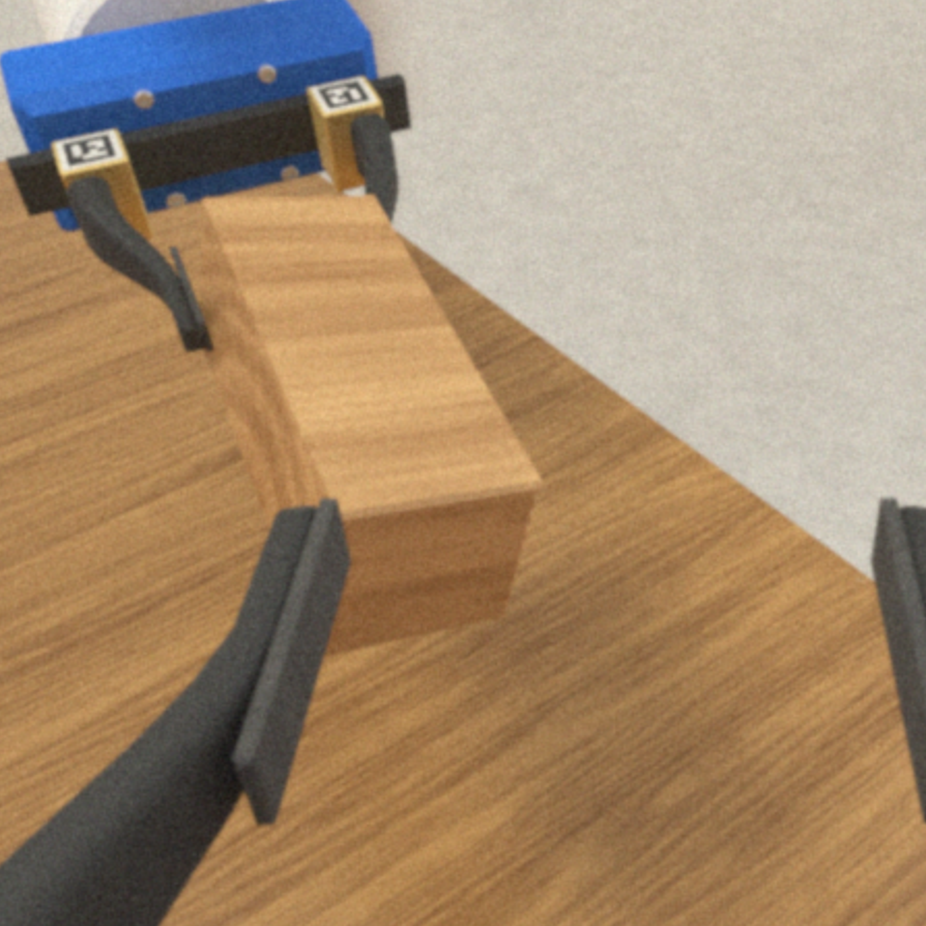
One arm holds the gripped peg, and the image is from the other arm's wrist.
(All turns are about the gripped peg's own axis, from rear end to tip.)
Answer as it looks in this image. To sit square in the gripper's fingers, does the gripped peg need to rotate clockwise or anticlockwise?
Anticlockwise

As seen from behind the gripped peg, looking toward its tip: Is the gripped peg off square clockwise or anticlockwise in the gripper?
Anticlockwise

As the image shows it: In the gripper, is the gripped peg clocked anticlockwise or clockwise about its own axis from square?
Clockwise
